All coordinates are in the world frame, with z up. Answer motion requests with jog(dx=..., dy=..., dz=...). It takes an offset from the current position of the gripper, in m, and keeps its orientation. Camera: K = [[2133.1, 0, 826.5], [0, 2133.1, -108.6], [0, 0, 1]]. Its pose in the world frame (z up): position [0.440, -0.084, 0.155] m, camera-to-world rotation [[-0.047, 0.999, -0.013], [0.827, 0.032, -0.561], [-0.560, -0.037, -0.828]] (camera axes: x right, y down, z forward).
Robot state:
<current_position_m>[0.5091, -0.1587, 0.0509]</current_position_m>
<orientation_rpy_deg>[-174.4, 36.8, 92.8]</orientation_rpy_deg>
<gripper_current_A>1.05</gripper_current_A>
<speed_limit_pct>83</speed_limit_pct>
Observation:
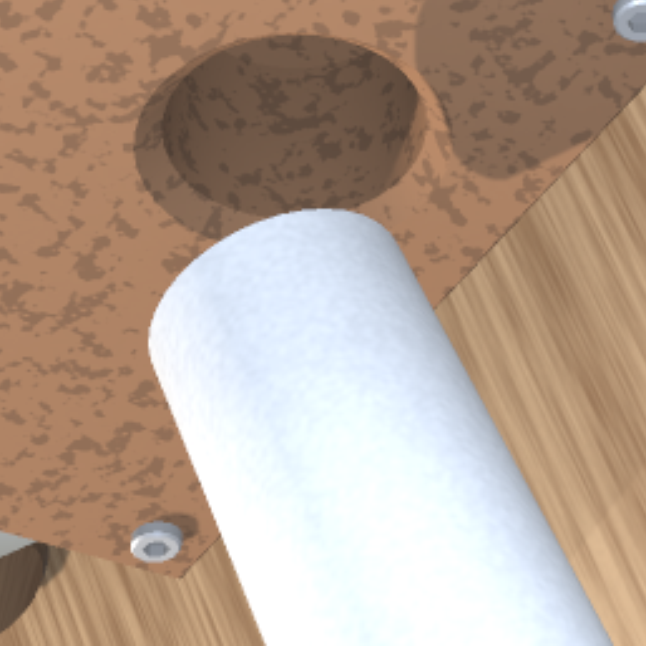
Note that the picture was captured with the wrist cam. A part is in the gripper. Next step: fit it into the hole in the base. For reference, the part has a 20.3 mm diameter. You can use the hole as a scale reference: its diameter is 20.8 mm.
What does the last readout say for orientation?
[-174.4, 36.8, 92.8]
